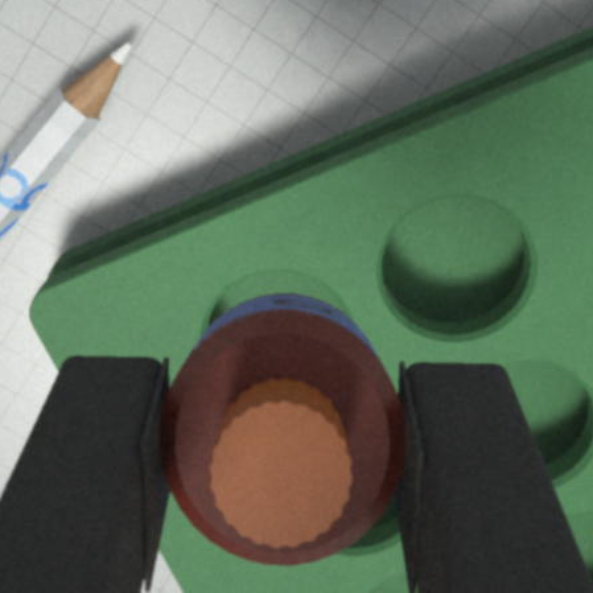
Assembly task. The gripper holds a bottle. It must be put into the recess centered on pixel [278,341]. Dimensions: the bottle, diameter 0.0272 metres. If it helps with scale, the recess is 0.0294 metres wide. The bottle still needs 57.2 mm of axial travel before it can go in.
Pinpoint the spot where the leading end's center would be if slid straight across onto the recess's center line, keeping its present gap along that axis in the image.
(270, 535)
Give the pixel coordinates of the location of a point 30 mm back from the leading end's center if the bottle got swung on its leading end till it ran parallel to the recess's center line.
(280, 544)
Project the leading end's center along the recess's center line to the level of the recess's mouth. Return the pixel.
(288, 234)
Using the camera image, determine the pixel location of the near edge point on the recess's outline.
(280, 274)
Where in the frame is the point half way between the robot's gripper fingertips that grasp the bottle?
(283, 423)
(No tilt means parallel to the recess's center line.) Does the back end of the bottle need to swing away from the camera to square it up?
Yes
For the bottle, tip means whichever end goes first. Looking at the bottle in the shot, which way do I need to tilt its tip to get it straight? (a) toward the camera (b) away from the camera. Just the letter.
a
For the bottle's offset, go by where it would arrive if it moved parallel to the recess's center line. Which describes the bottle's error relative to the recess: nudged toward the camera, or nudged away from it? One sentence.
It's nudged toward the camera.
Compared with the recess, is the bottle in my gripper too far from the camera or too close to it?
It's too close to the camera.
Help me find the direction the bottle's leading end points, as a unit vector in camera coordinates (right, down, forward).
[0.02, 0.09, 1.00]
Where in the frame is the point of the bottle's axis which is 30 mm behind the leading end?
(281, 448)
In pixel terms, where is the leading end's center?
(284, 392)
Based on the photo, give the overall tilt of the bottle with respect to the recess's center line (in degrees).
20.2 degrees
